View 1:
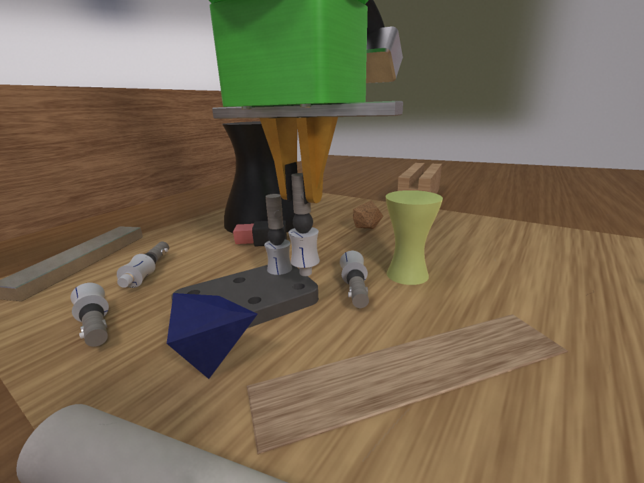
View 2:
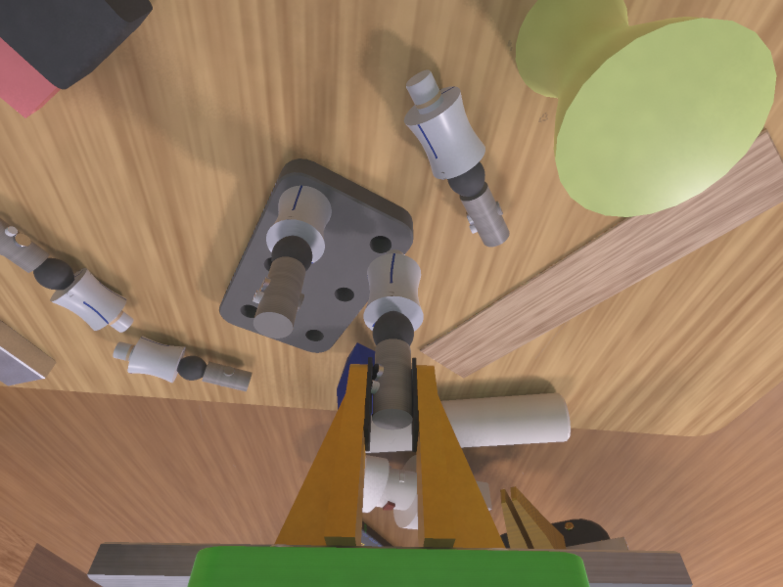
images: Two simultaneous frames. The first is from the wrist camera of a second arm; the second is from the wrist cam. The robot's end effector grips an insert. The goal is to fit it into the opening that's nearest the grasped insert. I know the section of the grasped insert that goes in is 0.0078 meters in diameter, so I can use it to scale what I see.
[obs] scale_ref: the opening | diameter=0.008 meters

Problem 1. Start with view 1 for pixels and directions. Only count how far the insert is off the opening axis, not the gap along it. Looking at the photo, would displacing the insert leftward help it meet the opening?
Yes
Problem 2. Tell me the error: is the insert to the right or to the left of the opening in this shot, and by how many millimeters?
To the right, 5.1 millimeters
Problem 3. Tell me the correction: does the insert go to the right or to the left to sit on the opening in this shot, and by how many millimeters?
To the left, 5.1 millimeters
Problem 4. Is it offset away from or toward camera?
Toward
